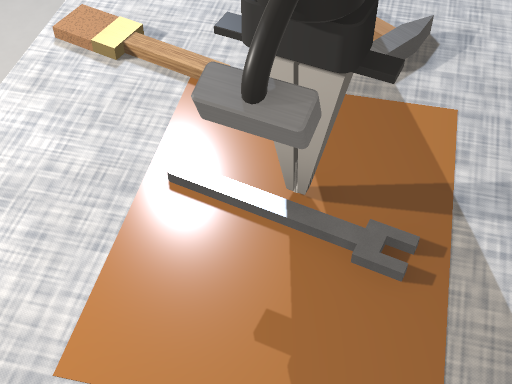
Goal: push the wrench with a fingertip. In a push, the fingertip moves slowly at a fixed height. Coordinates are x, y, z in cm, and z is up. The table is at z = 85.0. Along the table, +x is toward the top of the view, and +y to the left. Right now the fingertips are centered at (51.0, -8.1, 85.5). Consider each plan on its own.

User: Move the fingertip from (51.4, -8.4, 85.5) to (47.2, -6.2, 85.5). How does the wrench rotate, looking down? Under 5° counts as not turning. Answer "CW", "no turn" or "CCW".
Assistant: CCW

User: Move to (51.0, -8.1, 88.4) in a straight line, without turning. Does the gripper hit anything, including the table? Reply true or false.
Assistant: false

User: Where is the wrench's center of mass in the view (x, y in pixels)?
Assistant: (295, 215)

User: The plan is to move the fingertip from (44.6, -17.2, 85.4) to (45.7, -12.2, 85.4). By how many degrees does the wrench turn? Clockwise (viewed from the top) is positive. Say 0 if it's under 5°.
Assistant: 0

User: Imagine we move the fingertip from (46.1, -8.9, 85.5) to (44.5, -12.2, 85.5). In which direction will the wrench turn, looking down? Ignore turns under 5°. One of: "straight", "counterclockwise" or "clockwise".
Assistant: straight

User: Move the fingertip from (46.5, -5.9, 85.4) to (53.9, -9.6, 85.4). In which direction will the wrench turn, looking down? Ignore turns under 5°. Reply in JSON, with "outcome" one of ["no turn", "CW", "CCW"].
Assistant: {"outcome": "CW"}

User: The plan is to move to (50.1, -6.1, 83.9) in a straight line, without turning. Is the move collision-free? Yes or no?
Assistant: No

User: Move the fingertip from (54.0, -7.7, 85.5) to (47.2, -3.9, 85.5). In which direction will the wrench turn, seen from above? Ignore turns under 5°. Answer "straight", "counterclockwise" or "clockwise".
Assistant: counterclockwise

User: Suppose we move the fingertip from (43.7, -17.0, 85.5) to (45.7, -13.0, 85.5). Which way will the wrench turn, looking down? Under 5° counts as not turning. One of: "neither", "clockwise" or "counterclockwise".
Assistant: neither

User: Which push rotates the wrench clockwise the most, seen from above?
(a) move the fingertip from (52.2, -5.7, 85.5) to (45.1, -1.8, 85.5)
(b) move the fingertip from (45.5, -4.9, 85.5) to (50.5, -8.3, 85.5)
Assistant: (b)

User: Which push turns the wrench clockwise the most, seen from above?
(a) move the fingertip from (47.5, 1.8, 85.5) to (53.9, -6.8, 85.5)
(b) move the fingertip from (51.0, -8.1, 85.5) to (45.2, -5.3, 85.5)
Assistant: (a)
